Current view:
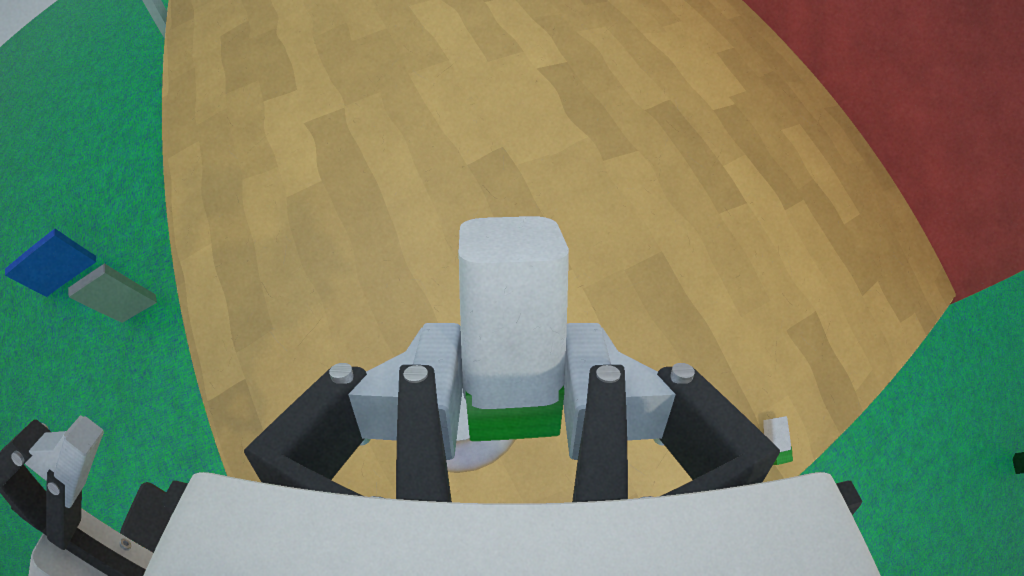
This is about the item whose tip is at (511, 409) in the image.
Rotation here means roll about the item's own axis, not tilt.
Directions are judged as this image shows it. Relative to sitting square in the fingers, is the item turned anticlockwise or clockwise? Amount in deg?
5° anticlockwise
